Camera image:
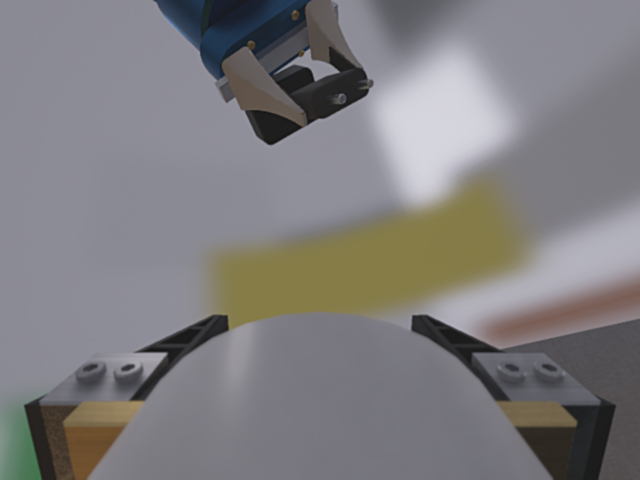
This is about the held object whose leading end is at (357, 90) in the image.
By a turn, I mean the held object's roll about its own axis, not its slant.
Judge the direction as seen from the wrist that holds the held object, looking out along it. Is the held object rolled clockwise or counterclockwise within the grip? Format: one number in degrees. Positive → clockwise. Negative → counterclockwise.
-8
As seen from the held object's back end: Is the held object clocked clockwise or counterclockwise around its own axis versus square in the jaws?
Counterclockwise
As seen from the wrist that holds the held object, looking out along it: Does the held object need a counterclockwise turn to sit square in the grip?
No
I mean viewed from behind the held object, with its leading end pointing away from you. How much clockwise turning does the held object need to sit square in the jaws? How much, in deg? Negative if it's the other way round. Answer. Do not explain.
8
